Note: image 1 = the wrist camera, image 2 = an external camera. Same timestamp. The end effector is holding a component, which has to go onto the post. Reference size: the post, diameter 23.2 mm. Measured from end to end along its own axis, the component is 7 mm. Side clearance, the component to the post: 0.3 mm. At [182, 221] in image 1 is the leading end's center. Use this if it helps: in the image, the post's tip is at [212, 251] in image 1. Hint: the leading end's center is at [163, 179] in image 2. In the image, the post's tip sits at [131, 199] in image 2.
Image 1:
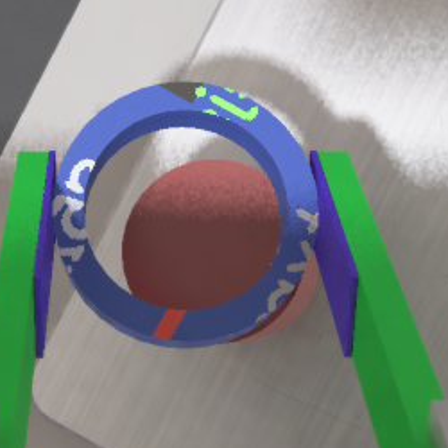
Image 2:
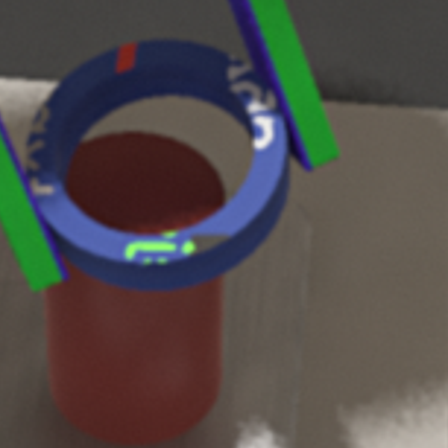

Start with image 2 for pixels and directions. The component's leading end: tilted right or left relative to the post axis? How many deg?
right, 7°

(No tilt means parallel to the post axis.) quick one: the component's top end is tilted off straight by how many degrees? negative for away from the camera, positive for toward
+11°

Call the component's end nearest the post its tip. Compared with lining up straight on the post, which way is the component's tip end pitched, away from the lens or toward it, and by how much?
Away from the lens, 11°

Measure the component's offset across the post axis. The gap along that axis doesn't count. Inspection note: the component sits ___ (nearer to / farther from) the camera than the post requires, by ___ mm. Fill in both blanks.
Nearer to, 2.0 mm

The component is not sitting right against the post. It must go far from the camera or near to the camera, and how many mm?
Far from the camera, by 2.0 mm.
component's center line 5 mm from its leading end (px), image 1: [184, 212]
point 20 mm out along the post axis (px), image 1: [189, 241]
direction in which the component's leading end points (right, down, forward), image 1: [0.00, 0.24, 0.97]
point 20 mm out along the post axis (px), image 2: [129, 86]
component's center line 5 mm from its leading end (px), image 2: [157, 158]
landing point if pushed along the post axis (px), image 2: [163, 211]
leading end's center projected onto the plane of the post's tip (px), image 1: [189, 225]
